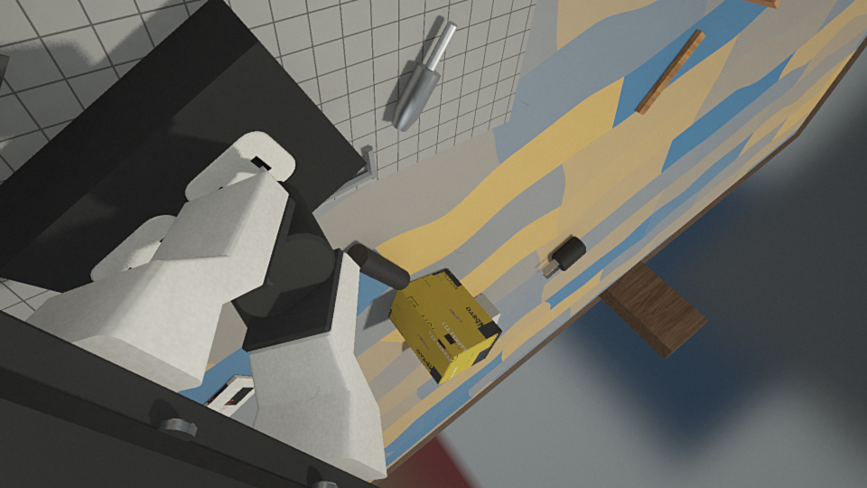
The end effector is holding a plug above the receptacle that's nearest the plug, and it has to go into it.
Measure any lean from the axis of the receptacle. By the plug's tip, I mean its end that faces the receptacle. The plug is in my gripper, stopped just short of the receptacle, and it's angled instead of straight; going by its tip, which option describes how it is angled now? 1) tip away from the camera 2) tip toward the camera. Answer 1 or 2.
1
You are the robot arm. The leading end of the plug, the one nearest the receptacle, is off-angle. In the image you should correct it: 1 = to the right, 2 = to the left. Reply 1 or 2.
2
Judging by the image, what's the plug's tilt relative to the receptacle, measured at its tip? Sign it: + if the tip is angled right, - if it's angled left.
5°
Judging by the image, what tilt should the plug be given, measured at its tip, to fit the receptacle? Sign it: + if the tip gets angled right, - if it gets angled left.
-5°
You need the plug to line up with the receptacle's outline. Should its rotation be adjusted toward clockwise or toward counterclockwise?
It should be adjusted toward counterclockwise.
